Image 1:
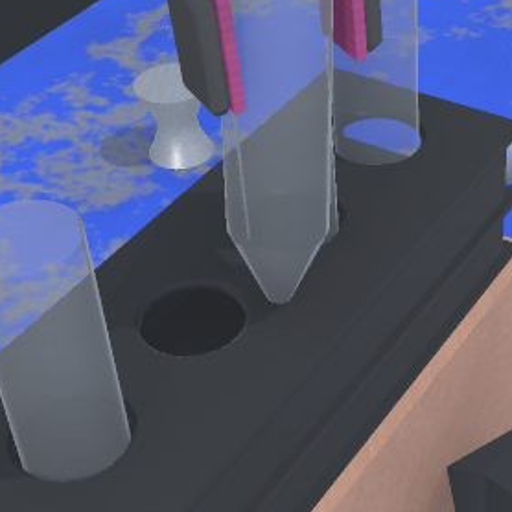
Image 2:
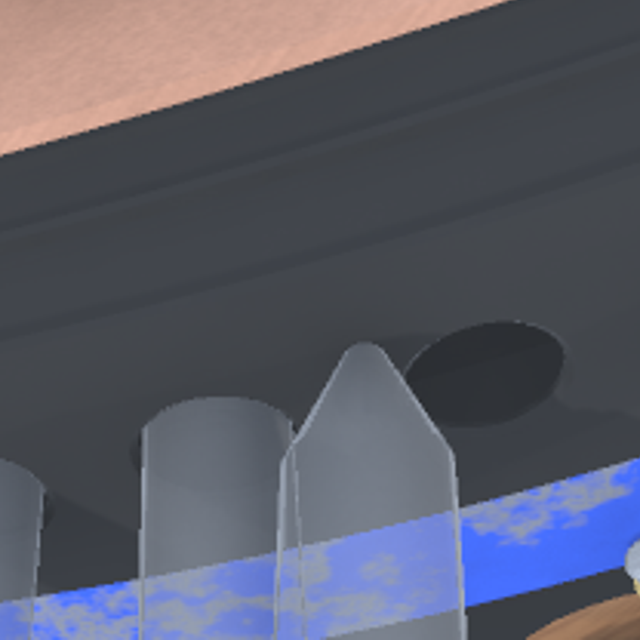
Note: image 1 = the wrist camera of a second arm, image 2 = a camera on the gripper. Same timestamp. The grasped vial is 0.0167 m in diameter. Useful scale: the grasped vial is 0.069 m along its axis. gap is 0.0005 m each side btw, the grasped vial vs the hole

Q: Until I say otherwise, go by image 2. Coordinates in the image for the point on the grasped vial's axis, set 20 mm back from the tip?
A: (368, 513)

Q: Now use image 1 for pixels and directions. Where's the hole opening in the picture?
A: (192, 316)

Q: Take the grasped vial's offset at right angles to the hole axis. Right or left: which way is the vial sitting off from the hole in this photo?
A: right

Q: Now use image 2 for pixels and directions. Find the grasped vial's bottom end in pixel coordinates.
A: (364, 356)

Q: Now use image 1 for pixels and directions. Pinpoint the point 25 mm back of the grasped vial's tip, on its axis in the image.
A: (277, 173)

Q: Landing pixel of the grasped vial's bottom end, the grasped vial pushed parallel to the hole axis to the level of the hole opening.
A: (279, 297)

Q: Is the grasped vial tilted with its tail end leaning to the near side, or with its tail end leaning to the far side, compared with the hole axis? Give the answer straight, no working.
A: far side

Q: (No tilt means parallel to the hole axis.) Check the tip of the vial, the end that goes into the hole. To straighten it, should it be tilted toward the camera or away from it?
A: Away from it

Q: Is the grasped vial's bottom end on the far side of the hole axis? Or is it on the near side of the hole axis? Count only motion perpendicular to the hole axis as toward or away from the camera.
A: far side

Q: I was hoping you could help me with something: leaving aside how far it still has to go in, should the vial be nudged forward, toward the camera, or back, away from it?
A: forward

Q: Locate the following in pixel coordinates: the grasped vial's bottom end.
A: (279, 295)

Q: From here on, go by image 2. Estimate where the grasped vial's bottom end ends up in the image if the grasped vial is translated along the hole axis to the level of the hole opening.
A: (364, 354)

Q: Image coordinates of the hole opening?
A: (486, 383)

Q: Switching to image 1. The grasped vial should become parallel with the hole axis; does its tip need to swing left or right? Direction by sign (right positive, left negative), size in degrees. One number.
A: 4

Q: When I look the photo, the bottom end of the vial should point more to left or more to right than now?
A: right

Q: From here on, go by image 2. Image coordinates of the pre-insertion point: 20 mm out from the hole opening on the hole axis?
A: (516, 536)
